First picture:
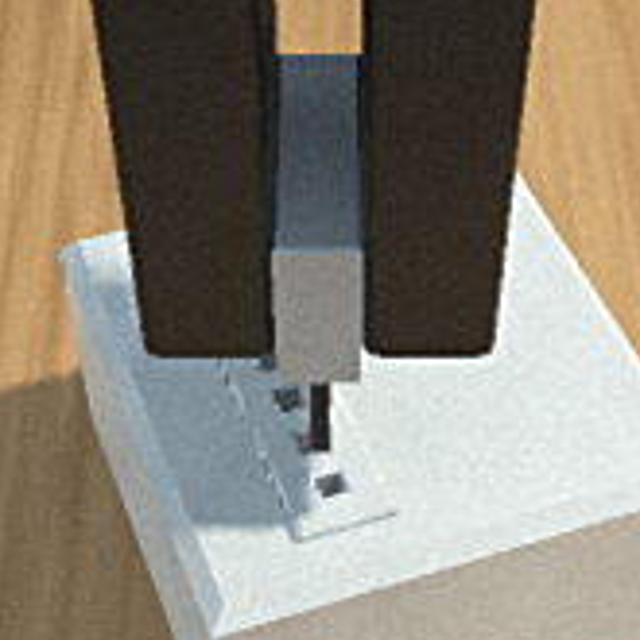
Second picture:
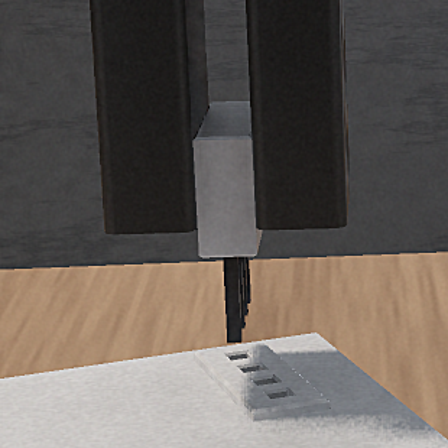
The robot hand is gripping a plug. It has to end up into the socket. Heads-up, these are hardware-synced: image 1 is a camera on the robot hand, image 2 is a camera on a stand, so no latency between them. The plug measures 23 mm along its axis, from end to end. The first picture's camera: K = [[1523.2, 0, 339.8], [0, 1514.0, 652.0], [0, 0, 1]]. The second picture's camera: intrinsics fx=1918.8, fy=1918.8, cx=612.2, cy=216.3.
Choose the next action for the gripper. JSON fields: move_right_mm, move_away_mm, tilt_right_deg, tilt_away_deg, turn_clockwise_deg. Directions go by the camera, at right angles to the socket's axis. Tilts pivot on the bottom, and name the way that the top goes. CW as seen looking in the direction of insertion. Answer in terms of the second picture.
{"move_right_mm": 1.9, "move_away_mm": -0.9, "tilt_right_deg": 0, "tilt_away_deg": 0, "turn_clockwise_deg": -20}
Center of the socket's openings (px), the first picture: (300, 418)
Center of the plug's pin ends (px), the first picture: (321, 376)
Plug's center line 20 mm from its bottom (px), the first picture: (319, 183)
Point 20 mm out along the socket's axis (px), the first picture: (295, 240)
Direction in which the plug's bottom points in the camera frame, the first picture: [0.00, 0.54, 0.84]
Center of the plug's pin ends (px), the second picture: (239, 320)
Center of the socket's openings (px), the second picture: (259, 373)
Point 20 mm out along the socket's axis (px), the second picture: (250, 202)
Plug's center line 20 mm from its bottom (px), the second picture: (231, 147)
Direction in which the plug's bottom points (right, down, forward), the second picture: [0.00, 0.97, 0.24]
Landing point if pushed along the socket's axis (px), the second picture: (242, 372)
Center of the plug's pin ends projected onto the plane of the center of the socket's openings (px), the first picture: (322, 425)
